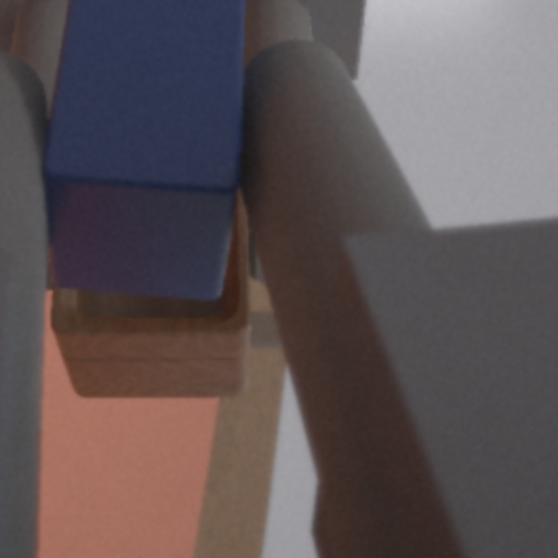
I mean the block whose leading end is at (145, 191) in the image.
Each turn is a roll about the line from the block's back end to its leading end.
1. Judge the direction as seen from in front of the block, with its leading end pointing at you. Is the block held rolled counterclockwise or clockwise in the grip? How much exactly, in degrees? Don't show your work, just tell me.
7.8° counterclockwise
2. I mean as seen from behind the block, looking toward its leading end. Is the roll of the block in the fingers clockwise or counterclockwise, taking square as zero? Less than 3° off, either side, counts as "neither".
Clockwise
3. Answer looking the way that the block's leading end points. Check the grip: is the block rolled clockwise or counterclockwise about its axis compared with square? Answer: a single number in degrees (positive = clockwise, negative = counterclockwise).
7.8
